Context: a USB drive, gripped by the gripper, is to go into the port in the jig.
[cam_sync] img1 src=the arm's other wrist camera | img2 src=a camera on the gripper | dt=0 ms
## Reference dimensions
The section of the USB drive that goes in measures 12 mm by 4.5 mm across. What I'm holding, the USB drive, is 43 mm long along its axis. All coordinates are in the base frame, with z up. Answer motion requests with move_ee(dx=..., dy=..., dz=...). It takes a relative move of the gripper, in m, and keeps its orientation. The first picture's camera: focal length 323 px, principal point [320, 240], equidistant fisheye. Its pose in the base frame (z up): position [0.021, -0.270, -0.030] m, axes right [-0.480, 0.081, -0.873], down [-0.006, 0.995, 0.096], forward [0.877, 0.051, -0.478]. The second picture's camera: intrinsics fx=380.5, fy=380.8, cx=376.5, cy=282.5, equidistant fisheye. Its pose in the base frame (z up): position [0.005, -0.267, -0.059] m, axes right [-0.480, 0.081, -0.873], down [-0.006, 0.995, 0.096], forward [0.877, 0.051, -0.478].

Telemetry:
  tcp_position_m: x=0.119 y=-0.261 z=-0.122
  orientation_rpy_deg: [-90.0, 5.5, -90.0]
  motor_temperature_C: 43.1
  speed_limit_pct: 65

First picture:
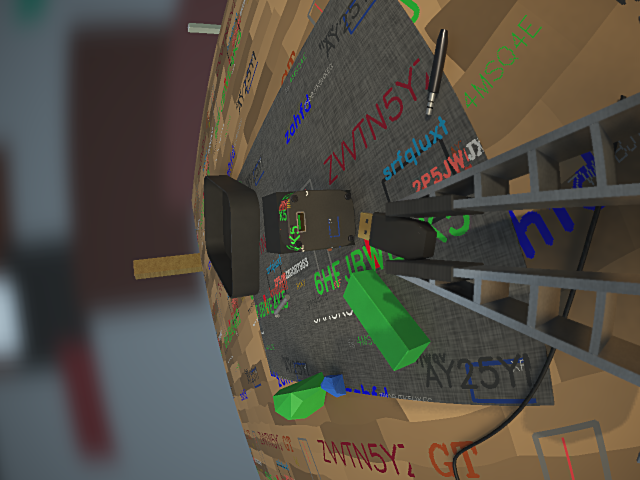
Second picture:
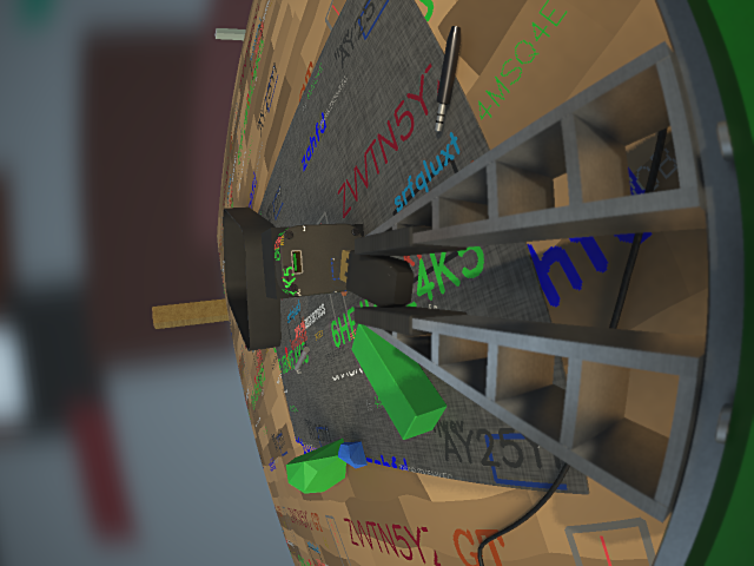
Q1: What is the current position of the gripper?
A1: x=0.119 y=-0.261 z=-0.122
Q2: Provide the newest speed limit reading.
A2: 65%
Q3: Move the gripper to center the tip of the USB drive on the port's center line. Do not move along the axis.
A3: move_ee(dx=0.000, dy=-0.004, dz=-0.001)
